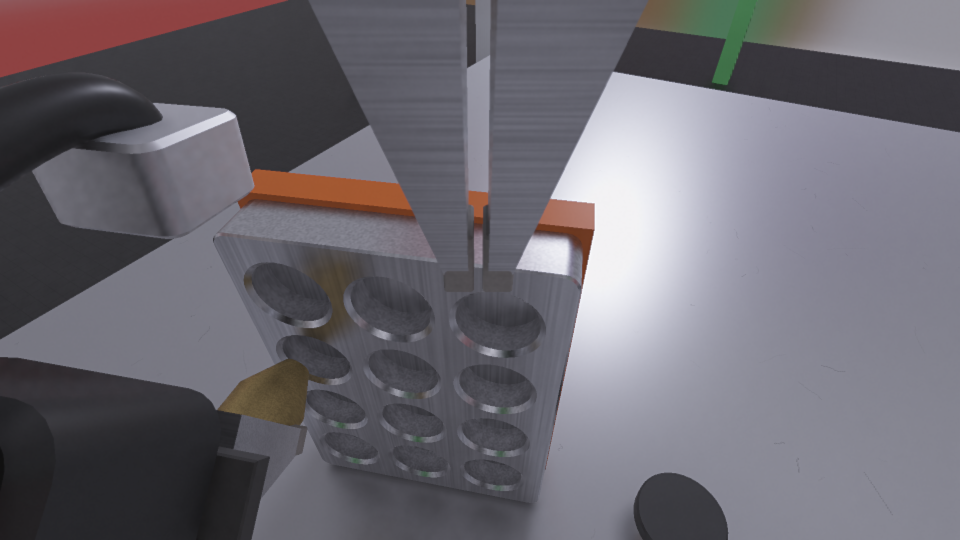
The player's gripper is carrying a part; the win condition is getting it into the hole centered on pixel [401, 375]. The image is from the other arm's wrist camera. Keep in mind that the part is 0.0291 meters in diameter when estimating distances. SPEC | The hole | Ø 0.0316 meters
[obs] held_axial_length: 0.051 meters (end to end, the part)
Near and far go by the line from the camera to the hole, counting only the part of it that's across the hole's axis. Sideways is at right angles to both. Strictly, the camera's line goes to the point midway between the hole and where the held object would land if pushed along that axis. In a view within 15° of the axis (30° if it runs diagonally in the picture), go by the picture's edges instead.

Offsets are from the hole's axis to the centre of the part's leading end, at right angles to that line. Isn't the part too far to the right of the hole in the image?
No
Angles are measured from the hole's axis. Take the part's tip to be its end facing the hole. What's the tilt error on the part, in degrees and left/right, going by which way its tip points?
6° right
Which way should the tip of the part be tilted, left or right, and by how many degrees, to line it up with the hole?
Left, 6 degrees
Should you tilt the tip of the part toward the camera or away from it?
away
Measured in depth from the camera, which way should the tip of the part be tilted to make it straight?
Away from the camera
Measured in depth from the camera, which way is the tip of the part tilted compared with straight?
Toward the camera
